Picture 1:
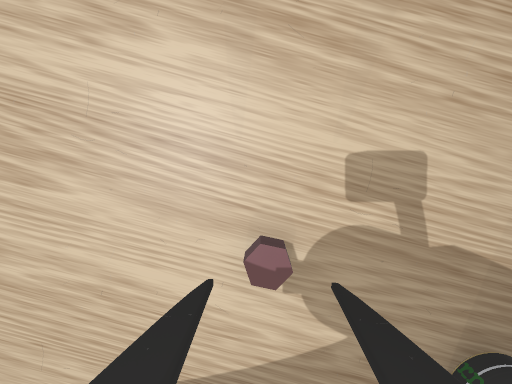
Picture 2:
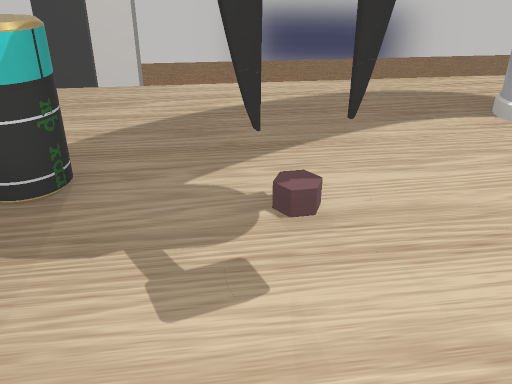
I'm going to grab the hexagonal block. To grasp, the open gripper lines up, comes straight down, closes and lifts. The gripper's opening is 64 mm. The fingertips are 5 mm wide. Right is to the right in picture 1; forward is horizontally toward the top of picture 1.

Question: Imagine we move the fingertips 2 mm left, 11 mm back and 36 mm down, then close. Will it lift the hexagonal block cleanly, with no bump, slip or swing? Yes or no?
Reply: No
